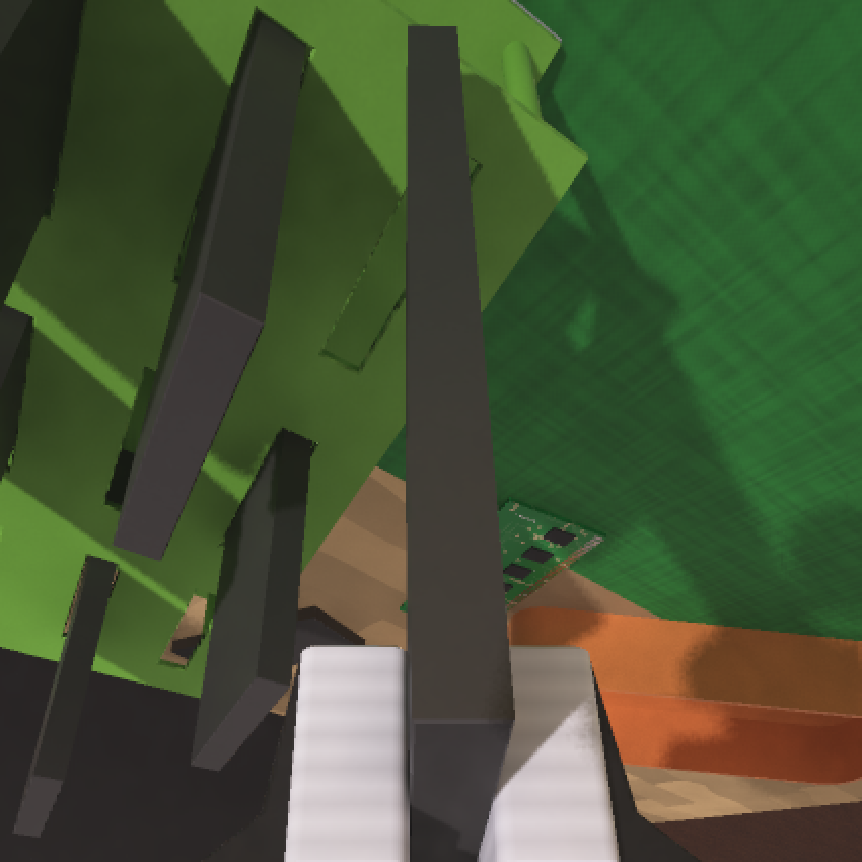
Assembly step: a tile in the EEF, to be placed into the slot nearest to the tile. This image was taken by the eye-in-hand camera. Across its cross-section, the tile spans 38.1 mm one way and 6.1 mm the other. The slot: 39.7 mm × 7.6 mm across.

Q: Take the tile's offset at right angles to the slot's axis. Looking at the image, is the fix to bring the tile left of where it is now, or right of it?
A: The fix is to bring it left.
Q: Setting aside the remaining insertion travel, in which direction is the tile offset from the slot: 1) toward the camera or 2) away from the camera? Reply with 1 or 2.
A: 1
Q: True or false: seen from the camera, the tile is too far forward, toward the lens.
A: True
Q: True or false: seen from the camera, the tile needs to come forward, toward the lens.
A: False
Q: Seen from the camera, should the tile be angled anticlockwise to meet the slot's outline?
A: No
